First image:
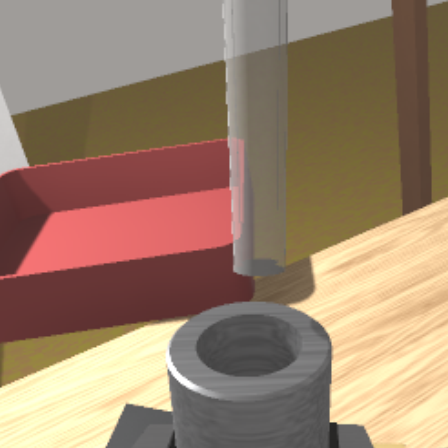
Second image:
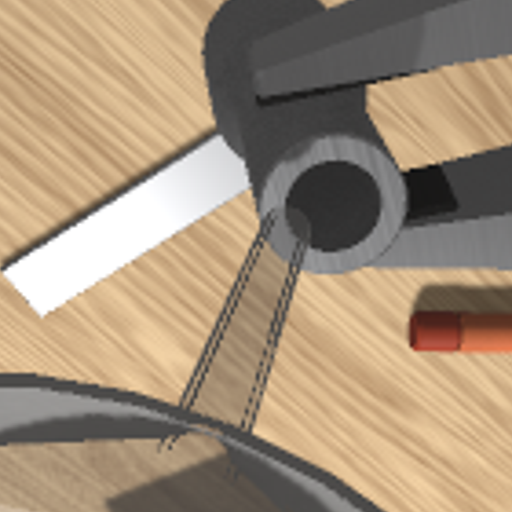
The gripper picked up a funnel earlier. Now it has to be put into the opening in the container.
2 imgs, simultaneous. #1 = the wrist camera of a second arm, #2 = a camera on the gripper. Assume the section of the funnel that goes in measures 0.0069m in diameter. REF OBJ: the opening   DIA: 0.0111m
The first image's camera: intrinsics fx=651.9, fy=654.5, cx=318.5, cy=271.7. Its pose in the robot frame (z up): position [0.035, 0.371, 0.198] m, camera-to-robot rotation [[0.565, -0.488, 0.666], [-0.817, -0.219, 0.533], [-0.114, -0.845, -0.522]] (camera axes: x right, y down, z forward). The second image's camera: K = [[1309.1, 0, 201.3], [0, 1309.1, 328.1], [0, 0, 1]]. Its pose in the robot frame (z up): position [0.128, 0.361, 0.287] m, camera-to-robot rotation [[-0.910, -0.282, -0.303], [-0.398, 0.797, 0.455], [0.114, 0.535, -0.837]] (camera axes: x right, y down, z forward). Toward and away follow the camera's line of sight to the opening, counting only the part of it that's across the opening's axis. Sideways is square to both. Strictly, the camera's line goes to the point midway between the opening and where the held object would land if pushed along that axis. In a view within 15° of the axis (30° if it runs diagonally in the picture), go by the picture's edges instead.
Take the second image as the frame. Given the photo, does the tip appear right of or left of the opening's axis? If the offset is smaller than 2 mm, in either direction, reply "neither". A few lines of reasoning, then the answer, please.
Tip at [286, 229], opening at [333, 206]
Gap along the axis ≈ 5.5 mm
Pushed straight in, it lands at [281, 211]
Its miss has a component of 50.9 px left
Scale that way ≈ 8.86 px/mm
Offset = 50.9 / 8.86 = 5.7 mm
Answer: Left

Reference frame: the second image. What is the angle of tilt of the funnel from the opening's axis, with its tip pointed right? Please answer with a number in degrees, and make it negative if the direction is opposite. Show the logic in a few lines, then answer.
Tip at [286, 229]
30 mm back along its center line: [234, 367]
If it were straight, that would be at [322, 350]
The difference has a component of 89.2 px left
At about 11.15 px/mm, that's 89.2 / 11.15 = 8.0 mm
Its back end leans asin(8.0 / 30) = 15° that way, so its tip points right
Answer: +15
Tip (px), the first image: [259, 269]
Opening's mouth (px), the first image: [249, 343]
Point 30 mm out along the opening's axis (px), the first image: [238, 41]
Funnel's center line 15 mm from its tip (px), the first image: [257, 126]
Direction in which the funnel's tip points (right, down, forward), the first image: [-0.01, 0.97, 0.24]
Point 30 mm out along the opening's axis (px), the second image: [378, 317]
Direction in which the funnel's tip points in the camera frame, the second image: [0.21, -0.48, 0.85]
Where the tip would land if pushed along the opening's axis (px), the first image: [261, 312]

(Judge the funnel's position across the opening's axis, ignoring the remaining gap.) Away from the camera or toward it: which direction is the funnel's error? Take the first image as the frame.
Away from the camera.

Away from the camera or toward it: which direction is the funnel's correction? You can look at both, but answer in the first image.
Toward the camera.

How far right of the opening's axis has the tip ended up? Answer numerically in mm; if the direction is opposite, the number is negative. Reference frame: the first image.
+1.3
